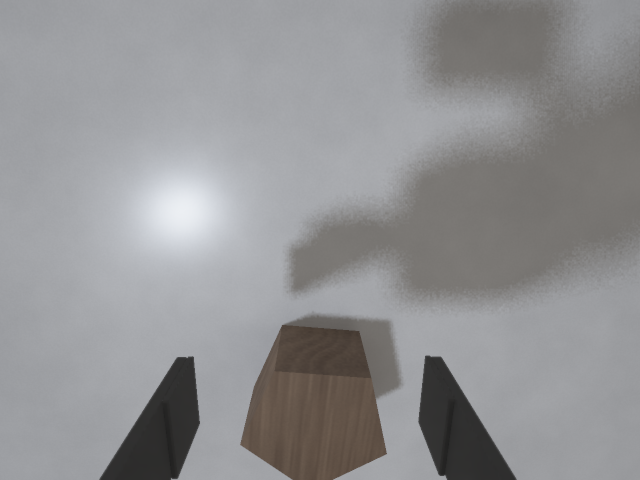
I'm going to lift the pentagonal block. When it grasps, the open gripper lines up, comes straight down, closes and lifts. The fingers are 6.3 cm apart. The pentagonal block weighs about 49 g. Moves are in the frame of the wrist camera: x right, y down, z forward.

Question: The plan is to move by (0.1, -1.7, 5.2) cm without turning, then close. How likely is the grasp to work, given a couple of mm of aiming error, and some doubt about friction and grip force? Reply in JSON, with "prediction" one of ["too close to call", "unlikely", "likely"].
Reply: {"prediction": "unlikely"}
